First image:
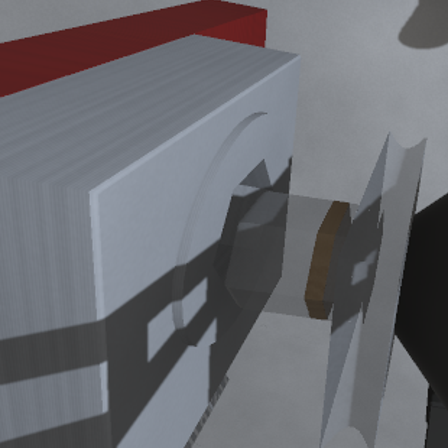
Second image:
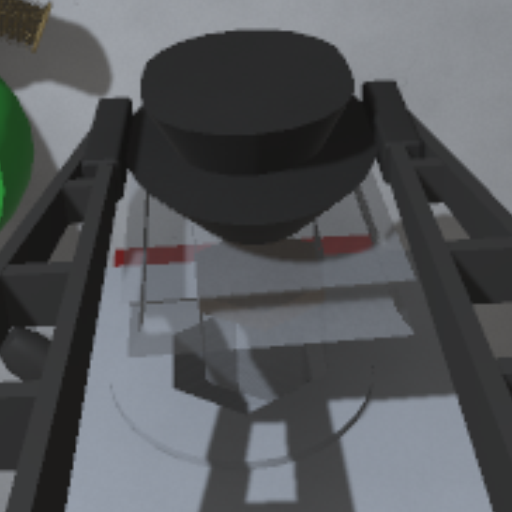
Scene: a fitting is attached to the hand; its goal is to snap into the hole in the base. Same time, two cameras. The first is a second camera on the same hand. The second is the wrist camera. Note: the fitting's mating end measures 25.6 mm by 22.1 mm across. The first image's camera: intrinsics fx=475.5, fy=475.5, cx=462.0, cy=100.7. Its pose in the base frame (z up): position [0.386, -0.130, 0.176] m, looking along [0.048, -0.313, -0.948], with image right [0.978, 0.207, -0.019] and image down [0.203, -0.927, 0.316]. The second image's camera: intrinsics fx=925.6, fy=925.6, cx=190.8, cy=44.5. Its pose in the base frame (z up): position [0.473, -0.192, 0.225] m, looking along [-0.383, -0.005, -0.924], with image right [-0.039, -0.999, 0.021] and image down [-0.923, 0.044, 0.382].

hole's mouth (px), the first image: (246, 223)
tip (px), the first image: (250, 247)
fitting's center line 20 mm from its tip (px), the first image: (339, 260)
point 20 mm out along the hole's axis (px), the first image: (334, 238)
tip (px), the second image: (263, 355)
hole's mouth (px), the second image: (240, 356)
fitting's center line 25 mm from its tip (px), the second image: (256, 244)
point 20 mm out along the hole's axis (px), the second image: (236, 270)
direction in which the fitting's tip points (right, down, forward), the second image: [0.08, 0.92, 0.37]
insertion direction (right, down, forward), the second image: [0.05, 0.92, 0.38]
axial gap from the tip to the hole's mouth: 2.1 mm
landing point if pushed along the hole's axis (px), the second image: (264, 364)
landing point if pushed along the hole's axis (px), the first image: (240, 245)
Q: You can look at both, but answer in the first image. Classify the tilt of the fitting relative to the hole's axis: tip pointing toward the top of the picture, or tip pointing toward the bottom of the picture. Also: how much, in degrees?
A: 2 deg down
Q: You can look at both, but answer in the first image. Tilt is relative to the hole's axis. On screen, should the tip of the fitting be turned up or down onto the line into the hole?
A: up
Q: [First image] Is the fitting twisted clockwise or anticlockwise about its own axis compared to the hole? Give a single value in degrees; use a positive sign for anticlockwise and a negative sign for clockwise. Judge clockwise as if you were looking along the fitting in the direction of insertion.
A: 0
